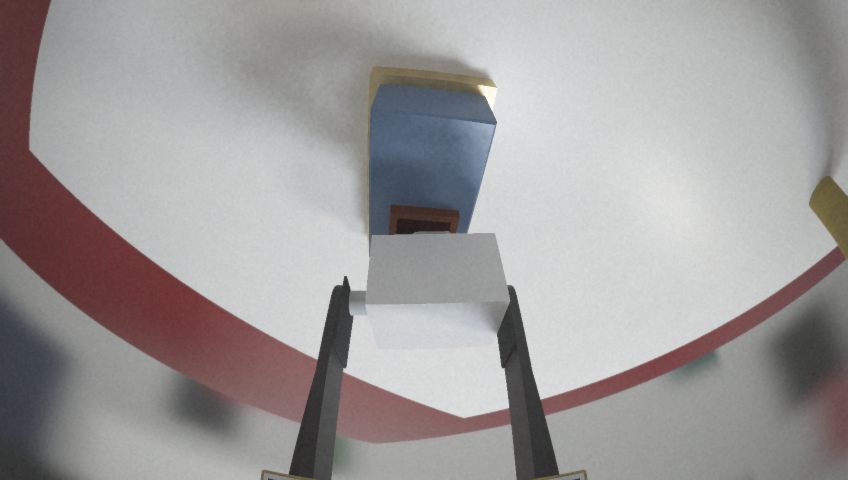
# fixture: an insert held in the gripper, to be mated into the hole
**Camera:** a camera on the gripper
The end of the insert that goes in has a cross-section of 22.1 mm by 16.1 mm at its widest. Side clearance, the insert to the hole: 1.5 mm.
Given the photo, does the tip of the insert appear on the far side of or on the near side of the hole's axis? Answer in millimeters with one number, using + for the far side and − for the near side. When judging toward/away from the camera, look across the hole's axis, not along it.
1.7
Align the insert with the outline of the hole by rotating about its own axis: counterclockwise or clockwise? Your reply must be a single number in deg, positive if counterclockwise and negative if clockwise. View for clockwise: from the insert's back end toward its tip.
-6.4
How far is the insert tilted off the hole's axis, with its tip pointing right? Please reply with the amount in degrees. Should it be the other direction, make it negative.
-1.6
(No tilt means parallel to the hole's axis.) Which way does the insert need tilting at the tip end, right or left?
Right
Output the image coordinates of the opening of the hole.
(422, 235)
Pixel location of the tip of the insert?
(431, 239)
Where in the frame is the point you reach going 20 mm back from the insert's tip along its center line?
(433, 272)
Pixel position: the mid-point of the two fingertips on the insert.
(423, 292)
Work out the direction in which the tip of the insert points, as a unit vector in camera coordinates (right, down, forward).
[-0.03, -0.73, 0.69]
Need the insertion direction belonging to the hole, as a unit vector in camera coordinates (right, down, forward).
[0.00, -0.71, 0.70]
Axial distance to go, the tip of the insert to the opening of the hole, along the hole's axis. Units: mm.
1.5 mm
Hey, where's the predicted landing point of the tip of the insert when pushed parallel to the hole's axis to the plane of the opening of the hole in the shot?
(431, 237)
